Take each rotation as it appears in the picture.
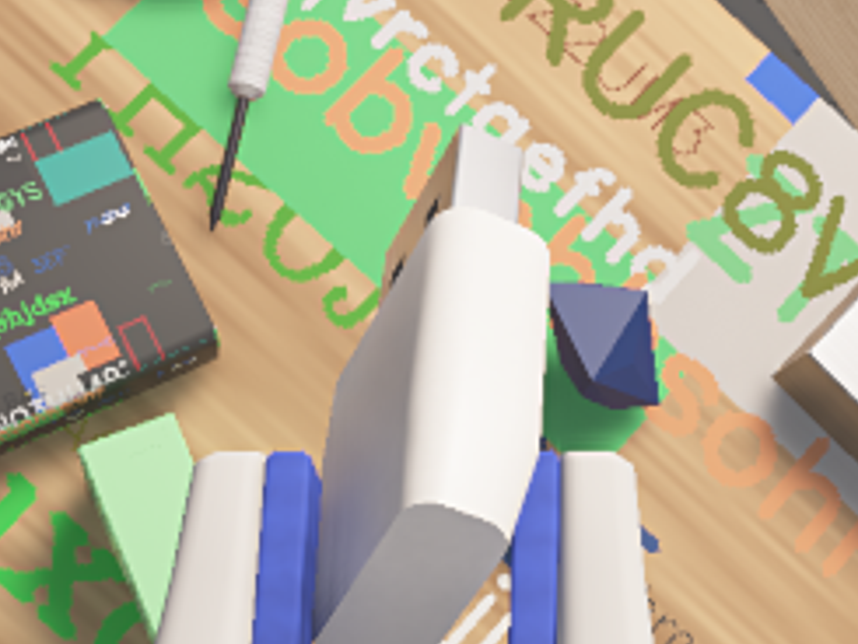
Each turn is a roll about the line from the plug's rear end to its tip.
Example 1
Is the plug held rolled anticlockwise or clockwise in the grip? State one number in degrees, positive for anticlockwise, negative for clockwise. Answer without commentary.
-28.6
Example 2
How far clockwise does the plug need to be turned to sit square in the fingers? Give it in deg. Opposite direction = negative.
-28.6
